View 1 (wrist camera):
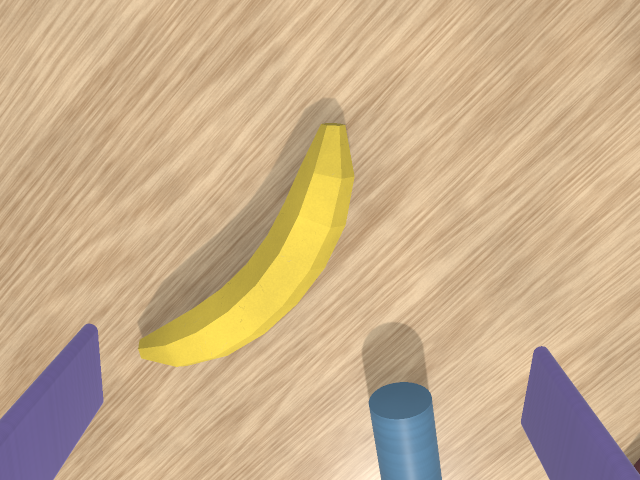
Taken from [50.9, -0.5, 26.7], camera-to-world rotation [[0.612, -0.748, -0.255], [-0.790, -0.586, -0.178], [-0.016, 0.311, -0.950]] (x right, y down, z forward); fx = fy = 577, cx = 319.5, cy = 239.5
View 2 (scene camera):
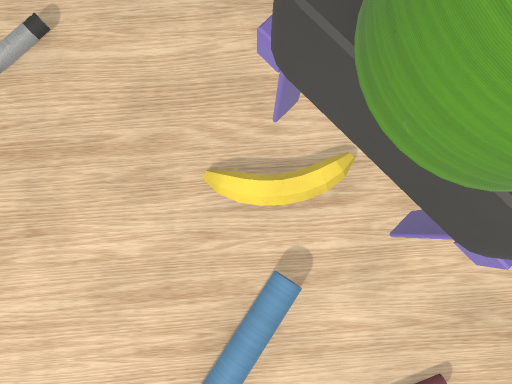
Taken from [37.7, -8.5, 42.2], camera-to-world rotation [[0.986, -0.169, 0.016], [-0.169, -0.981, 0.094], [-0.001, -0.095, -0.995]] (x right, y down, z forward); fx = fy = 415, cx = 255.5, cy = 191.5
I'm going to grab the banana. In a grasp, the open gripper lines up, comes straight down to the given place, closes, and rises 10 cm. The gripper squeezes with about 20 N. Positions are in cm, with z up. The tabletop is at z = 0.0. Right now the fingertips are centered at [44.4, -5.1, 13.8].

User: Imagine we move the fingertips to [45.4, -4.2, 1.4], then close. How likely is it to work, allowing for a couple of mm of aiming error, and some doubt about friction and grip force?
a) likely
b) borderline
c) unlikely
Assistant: b

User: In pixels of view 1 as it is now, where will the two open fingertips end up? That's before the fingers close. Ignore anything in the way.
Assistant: [198, 199] and [439, 211]

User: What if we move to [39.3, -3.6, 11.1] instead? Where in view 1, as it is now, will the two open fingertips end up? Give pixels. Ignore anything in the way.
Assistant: [7, 410] and [351, 427]
